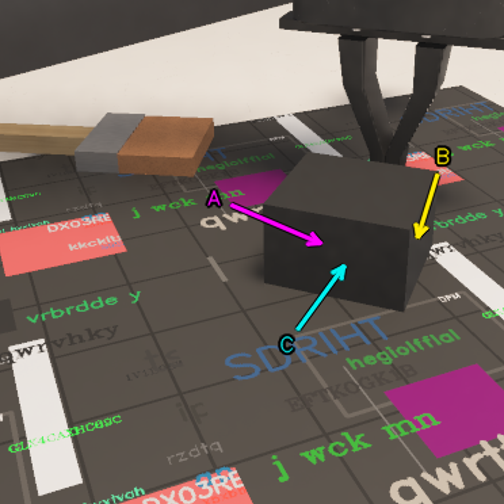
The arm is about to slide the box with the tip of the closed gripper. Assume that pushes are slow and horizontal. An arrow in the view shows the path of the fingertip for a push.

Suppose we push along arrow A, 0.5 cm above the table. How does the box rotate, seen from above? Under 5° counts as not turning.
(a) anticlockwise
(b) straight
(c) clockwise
b

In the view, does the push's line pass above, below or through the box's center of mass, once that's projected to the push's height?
Through it

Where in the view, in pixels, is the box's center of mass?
[352, 226]

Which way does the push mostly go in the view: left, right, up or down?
right
